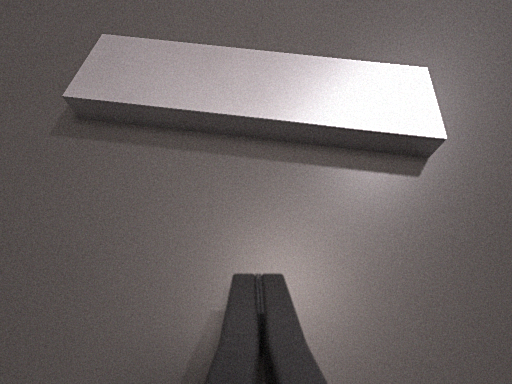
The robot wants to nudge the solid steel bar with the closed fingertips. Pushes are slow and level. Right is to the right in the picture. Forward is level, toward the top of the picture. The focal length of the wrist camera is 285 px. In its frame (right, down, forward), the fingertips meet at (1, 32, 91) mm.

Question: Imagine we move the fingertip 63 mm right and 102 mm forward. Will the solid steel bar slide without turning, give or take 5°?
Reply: No.
